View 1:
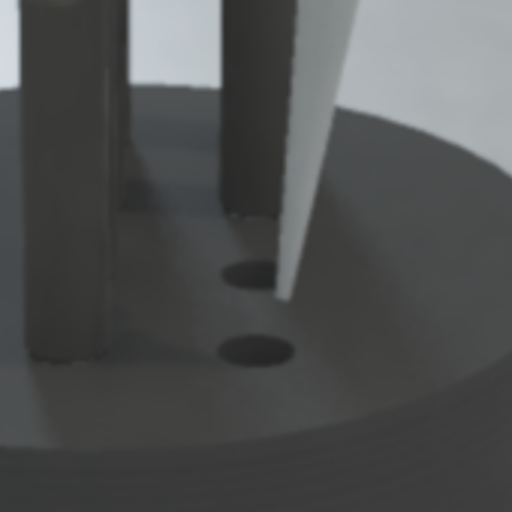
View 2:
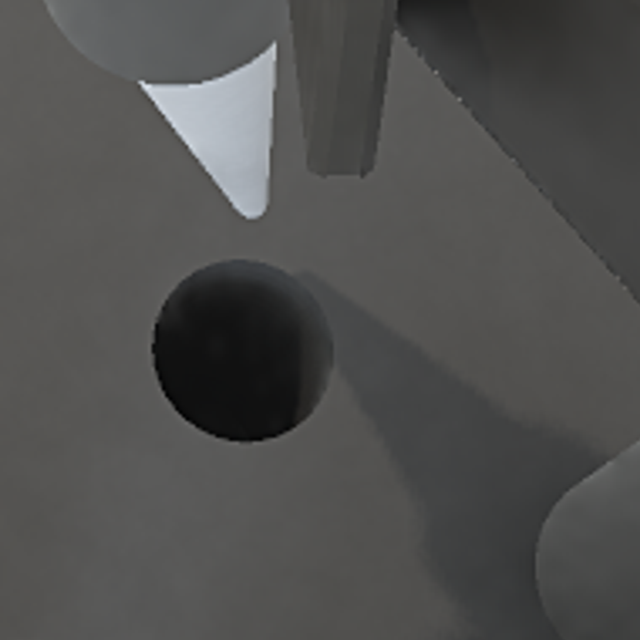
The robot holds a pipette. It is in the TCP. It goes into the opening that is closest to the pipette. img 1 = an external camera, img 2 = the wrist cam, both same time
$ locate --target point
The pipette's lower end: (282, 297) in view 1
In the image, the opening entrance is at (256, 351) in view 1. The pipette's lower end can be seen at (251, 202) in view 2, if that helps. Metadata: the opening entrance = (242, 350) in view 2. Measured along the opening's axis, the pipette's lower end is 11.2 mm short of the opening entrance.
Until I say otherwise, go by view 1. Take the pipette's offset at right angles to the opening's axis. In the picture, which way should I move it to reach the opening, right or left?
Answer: left
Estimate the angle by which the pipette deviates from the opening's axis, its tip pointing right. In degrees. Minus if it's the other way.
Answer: -8
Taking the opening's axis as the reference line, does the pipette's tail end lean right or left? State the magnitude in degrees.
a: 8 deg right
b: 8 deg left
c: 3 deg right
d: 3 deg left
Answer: a
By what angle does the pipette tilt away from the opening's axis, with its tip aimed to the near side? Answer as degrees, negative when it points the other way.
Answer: 5
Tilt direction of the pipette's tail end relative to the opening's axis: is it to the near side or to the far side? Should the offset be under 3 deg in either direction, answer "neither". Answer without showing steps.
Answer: Far side
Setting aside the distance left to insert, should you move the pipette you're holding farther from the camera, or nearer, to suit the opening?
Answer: Farther
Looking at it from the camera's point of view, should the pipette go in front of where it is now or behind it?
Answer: behind
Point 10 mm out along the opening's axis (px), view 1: (256, 287)
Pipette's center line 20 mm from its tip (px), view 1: (303, 163)
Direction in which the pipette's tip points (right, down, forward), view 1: [-0.13, 0.94, 0.31]
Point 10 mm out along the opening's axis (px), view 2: (257, 321)
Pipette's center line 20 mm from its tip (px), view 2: (227, 125)
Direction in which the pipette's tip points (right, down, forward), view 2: [0.16, 0.37, 0.92]
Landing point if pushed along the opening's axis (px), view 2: (234, 239)
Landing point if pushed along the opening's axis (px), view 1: (282, 368)
